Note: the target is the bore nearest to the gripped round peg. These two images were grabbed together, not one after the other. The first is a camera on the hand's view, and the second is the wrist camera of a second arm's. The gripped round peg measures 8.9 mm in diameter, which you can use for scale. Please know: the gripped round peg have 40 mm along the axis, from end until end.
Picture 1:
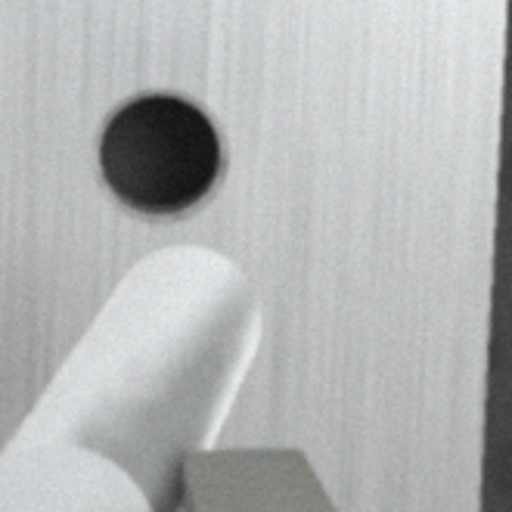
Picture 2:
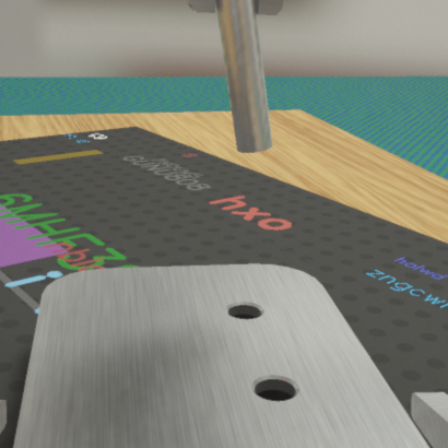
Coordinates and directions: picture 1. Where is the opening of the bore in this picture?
(160, 156)

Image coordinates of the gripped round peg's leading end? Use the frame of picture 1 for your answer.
(187, 319)

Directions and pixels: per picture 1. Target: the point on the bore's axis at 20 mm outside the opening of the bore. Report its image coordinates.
(169, 213)

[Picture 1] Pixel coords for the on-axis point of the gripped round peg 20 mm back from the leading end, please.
(131, 415)

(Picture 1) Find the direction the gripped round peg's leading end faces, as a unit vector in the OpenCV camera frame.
[0.12, -0.10, 0.99]

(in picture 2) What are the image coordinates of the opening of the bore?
(244, 310)

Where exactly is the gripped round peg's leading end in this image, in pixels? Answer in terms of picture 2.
(254, 147)

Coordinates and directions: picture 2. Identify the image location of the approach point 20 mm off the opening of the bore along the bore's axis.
(248, 241)

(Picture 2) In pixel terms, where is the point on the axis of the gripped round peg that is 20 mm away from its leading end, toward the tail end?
(243, 65)

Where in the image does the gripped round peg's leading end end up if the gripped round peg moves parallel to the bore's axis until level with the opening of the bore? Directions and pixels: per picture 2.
(246, 311)

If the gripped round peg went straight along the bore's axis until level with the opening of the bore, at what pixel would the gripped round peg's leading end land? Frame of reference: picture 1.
(163, 166)

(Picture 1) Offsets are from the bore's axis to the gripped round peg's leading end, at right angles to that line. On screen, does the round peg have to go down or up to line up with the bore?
Up

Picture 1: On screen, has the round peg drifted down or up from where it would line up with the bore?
Down

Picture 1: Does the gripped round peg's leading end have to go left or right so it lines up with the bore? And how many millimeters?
0.2 mm left

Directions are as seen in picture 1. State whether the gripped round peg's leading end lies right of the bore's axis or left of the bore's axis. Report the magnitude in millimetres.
0.2 mm right

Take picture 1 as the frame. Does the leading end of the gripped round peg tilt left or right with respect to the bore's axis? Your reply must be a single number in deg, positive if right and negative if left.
11

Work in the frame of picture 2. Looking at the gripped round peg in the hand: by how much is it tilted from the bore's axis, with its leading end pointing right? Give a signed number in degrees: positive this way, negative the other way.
10

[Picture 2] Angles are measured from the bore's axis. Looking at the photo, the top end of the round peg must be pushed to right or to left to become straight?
right
